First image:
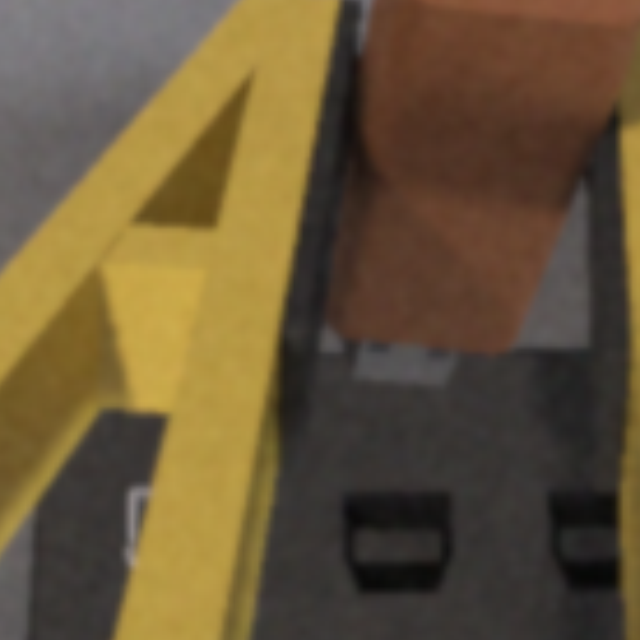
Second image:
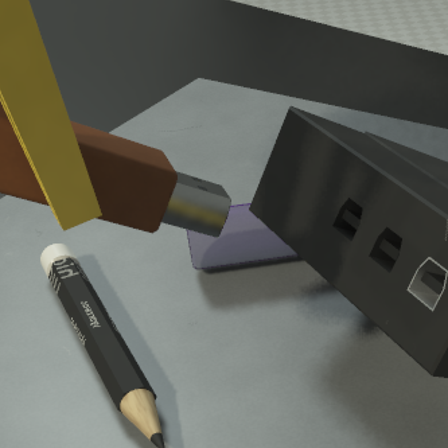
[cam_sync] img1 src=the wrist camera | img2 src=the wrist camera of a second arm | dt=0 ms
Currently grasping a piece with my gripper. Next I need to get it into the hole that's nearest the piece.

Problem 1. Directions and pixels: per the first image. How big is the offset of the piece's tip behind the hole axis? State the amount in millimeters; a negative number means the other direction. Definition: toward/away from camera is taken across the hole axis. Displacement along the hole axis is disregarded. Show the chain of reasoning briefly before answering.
The first image: tip at [402, 325], hole at [397, 542]
The second image: tip at [220, 210], hole at [386, 248]
Let g be the gap along the axis, d the offset away from the first image's camera, and s the offset to the right in the first image
s ≈ 0.8 mm
In the first image it looks 12.7 mm out along the axis: 0.28 g + 0.96 d - 0.01 s = 12.7
In the second image it looks 31.5 mm out along the axis: 0.73 g + 0.18 d + 0.66 s = 31.5
Solving: g = 42.2 mm, d = 0.9 mm
So: +0.9
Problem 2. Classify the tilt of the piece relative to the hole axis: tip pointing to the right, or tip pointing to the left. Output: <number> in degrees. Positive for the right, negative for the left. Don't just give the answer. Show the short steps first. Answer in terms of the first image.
Tip at [402, 325]
30 mm back along its center line: [465, 117]
If it were straight, that would be at [396, 116]
The difference has a component of 69.0 px to the right
At about 19.44 px/mm, that's 69.0 / 19.44 = 3.5 mm
Its back end leans asin(3.5 / 30) = 7° that way, so its tip points to the left
So: -7
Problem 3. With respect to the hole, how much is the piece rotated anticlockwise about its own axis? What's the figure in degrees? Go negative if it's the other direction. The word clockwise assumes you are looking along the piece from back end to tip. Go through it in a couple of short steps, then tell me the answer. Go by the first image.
Across its tip, its midline runs from [337, 318] to [467, 332]
Matched to the hole, that would run from [336, 323] to [467, 327]
So it's rolled about 5° clockwise
So: -5
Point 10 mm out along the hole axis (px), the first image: [396, 501]
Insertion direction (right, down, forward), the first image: [0.02, 0.53, 0.85]
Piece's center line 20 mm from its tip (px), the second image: [116, 179]
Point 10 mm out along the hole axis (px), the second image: [352, 239]
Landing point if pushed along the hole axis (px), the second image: [382, 251]
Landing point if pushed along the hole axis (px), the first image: [407, 528]
